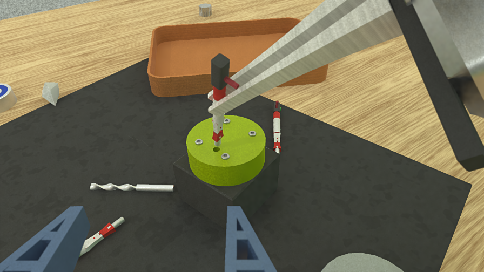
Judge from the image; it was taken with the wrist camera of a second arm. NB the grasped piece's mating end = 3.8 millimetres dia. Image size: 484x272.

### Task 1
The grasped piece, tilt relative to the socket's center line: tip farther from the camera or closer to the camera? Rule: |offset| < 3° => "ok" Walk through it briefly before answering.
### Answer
If it were straight, the grasped piece would be seen about 49° from end-on
It's seen about 28° from end-on
Its top leans 49 - 28 = 21° closer to the camera, so its tip points farther from the camera
Final answer: farther

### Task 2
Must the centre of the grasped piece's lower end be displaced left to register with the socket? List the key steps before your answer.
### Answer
Tip at (217, 143), socket at (216, 149)
Gap along the axis ≈ 2.7 mm
Pushed straight in, it lands at (217, 147)
Its miss has a component of 1.7 px right
Scale that way ≈ 1.65 px/mm
Offset = 1.7 / 1.65 = 1.0 mm
Final answer: yes

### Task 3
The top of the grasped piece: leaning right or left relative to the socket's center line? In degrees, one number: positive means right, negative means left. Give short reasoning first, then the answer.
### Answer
Tip at (217, 143)
50 mm back along its center line: (219, 94)
If it were straight, that would be at (212, 70)
The difference has a component of 5.1 px right
At about 2.04 px/mm, that's 5.1 / 2.04 = 2.5 mm
Its top leans asin(2.5 / 50) = 3° that way, so its tip points left
Final answer: 3

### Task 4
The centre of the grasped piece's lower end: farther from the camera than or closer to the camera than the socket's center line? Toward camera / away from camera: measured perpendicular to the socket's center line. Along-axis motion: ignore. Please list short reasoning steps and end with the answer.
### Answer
Tip at (217, 143), socket at (216, 149)
Gap along the axis ≈ 2.7 mm
Pushed straight in, it lands at (217, 147)
Its miss has a component of 2.1 px farther from the camera
Scale that way ≈ 1.1 px/mm
Offset = 2.1 / 1.1 = 1.9 mm
Final answer: farther
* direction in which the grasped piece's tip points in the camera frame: [-0.08, 0.49, 0.87]
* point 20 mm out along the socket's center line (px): (214, 123)
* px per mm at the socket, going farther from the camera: 1.1
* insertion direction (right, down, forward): [0.01, 0.77, 0.64]
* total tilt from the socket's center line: 21°
